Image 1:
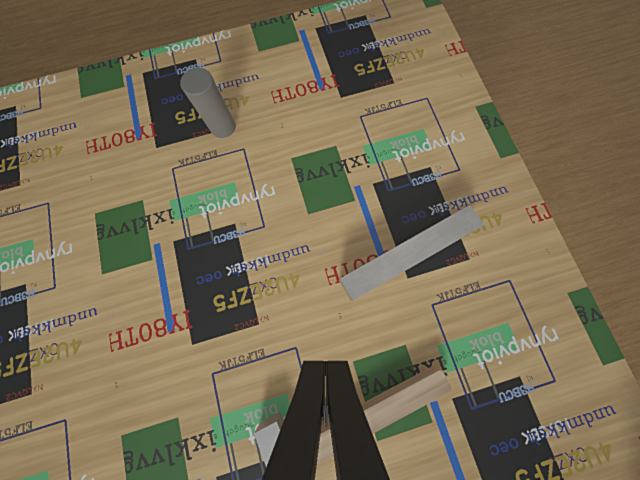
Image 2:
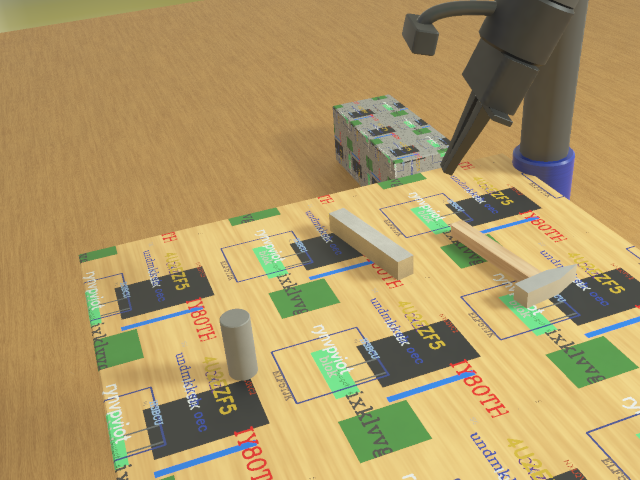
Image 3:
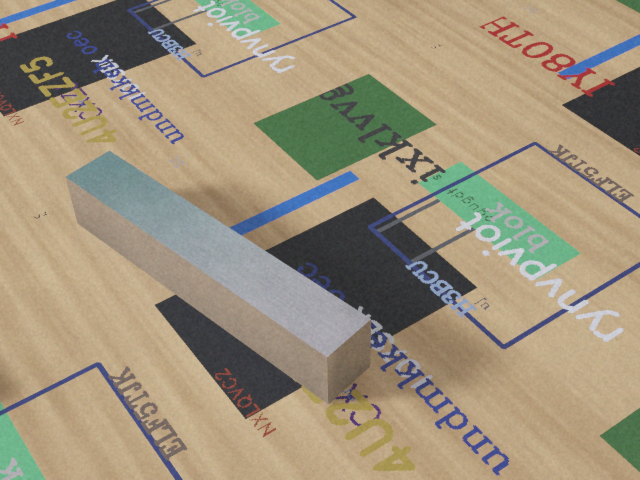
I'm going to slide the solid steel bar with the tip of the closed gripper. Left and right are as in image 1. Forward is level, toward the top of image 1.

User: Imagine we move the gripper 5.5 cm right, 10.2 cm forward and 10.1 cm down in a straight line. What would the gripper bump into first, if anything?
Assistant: Nothing
